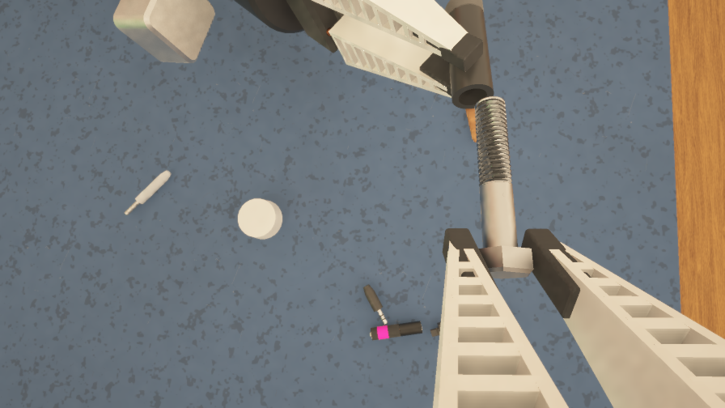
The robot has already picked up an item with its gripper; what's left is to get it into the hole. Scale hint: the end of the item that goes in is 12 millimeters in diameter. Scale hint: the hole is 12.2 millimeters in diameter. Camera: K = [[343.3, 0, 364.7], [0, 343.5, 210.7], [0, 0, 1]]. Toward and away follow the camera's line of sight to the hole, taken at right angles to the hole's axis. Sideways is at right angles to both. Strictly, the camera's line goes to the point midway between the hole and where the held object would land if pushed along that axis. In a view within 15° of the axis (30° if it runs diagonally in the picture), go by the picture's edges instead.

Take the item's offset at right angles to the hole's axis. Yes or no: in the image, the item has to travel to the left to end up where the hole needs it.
Yes

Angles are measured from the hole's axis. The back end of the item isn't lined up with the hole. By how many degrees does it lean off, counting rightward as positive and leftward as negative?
-2.1°

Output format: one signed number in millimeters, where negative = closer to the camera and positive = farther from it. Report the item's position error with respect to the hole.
-8.7

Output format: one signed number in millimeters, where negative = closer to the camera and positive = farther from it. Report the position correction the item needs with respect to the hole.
8.7

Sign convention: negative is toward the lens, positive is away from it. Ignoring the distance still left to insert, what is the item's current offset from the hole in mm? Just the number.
-8.7
